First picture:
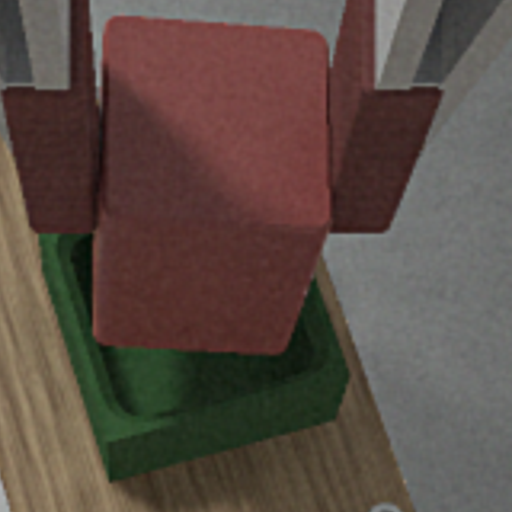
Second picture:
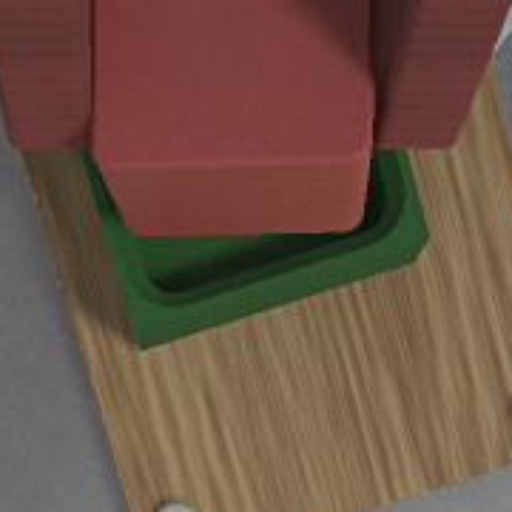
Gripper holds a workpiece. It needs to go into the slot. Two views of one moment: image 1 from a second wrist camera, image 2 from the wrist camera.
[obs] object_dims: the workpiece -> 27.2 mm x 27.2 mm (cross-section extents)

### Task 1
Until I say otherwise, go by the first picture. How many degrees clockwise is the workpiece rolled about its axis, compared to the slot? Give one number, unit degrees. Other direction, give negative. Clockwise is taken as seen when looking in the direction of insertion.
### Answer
17
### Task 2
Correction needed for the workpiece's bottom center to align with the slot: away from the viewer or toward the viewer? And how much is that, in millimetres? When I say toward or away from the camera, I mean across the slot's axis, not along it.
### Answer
0 mm
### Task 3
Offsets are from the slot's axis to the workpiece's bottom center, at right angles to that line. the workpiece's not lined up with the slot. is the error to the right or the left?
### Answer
to the left
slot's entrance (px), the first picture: (192, 296)
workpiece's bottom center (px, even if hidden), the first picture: (190, 263)
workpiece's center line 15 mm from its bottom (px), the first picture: (204, 191)
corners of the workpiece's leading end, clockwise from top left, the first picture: (98, 173), (280, 185), (283, 353), (96, 343)
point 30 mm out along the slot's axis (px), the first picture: (204, 151)
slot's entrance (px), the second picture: (237, 129)
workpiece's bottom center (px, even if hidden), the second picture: (244, 108)
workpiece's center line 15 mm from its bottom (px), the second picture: (237, 60)
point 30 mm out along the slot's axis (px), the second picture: (242, 35)
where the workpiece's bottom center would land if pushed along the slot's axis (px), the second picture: (242, 130)
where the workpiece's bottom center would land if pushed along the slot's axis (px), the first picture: (187, 296)
